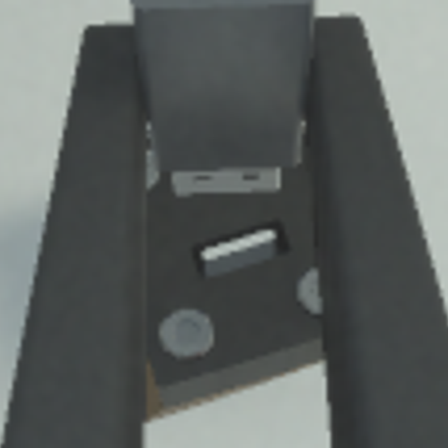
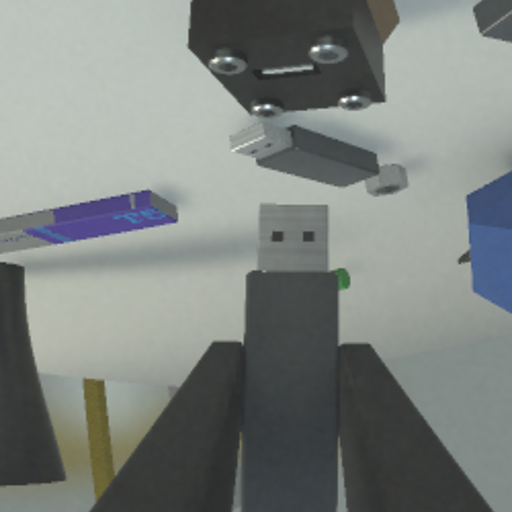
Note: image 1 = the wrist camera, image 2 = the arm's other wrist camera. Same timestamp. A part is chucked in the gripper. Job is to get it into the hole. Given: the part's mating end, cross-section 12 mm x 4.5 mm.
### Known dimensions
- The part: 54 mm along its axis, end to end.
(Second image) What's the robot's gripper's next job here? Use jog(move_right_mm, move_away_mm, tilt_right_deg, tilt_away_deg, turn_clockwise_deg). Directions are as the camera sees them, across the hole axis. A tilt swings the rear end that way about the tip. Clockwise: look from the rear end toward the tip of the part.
jog(-1.4, -1.0, 1, 2, -16)
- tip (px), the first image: (226,174)
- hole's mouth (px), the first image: (240,249)
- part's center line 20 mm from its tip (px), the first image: (225,112)
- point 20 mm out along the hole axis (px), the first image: (239,197)
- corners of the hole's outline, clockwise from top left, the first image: (189,246), (280,218), (292,251), (200,280)
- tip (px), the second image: (293,207)
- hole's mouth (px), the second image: (286,72)
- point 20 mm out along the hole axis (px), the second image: (285,176)
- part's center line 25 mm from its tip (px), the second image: (291,350)
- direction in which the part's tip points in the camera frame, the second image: [0.02, -0.90, 0.43]
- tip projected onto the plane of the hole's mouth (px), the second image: (293,74)
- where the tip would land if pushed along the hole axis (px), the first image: (229,242)
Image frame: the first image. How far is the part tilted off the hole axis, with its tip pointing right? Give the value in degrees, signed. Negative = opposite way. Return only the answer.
-1
